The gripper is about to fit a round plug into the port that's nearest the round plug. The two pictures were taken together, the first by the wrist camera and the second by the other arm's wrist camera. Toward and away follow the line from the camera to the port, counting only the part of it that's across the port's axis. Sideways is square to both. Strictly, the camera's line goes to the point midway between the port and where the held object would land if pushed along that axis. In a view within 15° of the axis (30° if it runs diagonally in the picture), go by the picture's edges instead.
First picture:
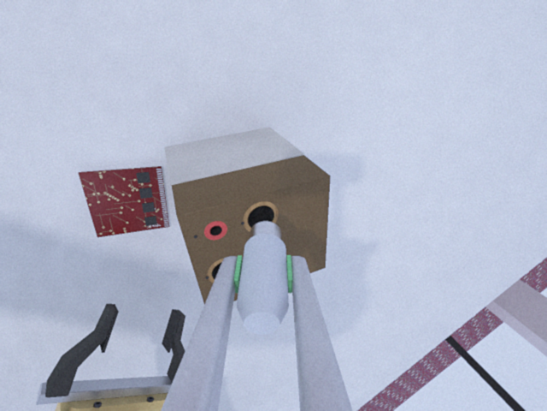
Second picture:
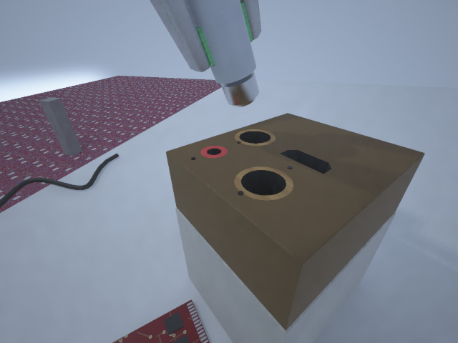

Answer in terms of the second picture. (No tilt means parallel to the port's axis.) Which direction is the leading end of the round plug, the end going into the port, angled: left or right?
right

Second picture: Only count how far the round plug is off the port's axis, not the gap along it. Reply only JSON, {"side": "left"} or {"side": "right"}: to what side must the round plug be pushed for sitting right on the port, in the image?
{"side": "right"}

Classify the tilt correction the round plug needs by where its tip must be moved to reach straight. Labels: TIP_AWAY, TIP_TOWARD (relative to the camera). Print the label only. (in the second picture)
TIP_TOWARD

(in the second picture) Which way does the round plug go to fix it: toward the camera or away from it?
Toward the camera, 1.3 mm.

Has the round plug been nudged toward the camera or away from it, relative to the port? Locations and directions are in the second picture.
Away from it
